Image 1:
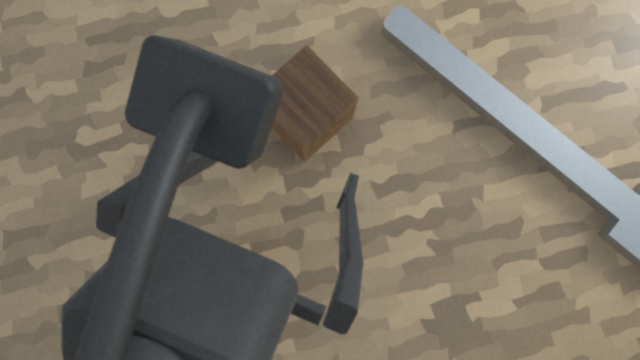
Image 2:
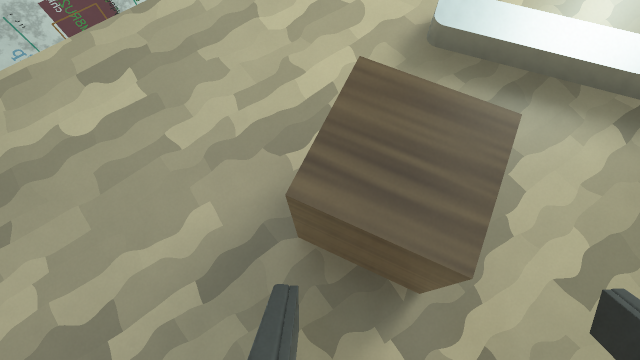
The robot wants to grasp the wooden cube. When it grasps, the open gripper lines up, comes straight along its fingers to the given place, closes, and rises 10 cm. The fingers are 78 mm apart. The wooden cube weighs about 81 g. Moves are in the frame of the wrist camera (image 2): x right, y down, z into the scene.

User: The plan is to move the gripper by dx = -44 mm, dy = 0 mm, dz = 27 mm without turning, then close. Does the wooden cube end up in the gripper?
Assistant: No.
